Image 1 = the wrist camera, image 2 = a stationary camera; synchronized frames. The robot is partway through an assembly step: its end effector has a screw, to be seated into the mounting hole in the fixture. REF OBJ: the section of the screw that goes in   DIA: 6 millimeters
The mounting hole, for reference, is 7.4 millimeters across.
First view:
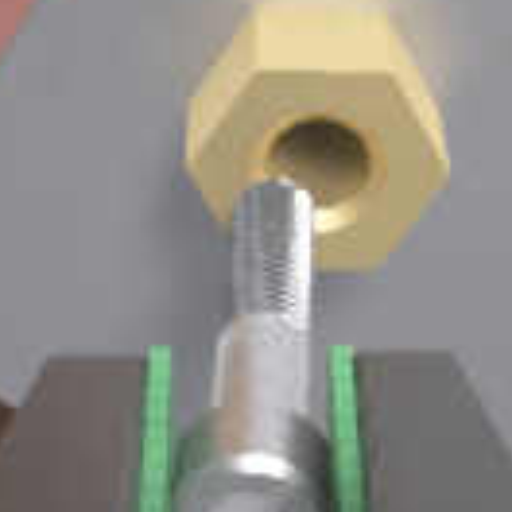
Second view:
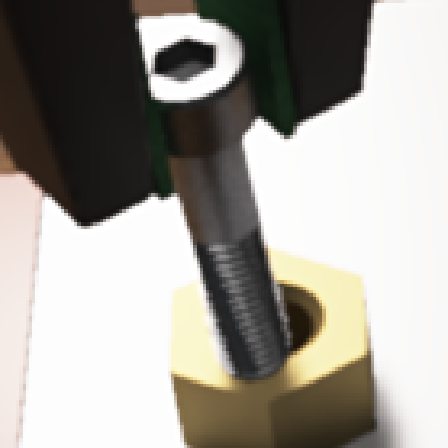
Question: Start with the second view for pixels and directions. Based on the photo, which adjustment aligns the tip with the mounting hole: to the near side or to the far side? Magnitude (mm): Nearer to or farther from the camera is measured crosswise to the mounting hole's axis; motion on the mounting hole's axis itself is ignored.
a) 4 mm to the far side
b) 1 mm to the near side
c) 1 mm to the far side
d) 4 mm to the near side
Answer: a
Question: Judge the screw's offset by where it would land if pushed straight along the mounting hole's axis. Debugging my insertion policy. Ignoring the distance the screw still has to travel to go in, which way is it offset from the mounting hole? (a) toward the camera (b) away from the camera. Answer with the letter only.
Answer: a
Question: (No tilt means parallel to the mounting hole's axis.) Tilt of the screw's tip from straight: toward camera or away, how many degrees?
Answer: Away, 3°
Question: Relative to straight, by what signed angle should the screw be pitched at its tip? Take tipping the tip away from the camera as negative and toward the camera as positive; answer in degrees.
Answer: +3°
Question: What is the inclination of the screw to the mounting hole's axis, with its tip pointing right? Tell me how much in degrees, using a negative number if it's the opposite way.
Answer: 3
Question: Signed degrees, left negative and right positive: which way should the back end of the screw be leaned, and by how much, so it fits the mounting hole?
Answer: +3°
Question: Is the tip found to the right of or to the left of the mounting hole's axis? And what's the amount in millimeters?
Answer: 1 mm left
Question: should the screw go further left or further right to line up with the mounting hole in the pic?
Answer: further right
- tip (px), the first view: [274, 212]
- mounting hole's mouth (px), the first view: [318, 172]
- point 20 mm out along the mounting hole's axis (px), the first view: [330, 340]
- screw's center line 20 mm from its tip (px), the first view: [259, 390]
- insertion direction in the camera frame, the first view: [0.01, -0.56, 0.83]
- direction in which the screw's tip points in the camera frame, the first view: [0.07, -0.58, 0.81]
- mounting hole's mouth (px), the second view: [267, 321]
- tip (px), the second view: [254, 355]
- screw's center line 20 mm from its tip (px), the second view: [213, 180]
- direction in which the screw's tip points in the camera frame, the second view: [0.03, 0.70, 0.71]
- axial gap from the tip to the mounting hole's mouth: 0 mm
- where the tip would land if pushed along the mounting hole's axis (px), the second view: [255, 358]
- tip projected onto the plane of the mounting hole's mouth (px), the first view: [274, 209]
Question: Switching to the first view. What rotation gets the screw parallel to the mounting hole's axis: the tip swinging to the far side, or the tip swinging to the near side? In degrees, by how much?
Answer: 1 degree to the far side
